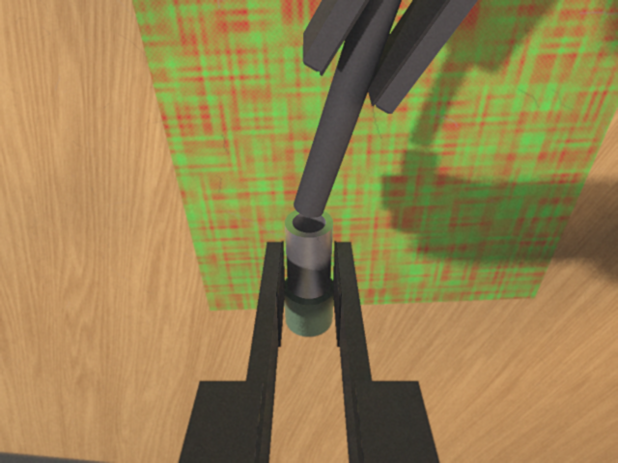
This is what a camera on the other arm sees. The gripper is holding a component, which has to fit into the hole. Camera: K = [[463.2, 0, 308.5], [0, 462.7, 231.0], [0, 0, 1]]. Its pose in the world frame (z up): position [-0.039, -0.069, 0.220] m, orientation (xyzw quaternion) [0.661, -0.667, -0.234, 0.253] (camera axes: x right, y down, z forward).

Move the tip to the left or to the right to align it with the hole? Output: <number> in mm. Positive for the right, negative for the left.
0.2
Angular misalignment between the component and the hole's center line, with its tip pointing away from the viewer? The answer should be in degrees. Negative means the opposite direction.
-1
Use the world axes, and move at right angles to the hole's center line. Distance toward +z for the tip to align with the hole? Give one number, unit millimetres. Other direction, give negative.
3.7
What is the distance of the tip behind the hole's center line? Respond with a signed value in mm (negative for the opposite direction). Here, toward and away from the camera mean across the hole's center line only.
3.7
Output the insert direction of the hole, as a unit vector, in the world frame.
[-1.00, 0.00, 0.01]
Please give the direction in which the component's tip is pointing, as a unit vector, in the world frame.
[-0.96, 0.27, 0.01]
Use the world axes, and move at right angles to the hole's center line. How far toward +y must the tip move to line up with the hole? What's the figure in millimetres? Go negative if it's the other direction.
-0.1
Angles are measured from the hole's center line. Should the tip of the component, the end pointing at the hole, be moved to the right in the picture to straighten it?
Yes
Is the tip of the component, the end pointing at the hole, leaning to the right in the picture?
No
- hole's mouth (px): (308,222)
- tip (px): (308,207)
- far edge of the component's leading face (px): (308,198)
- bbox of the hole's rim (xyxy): [292, 212, 325, 232]
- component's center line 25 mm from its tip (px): (329,144)
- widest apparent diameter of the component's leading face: 31 px
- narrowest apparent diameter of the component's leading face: 18 px
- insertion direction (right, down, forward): [0.00, 0.77, 0.64]
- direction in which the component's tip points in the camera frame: [-0.27, 0.75, 0.61]
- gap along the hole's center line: 3.4 mm
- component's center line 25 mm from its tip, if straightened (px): (308,142)
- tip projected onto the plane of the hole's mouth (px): (308,215)
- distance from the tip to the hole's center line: 3.7 mm
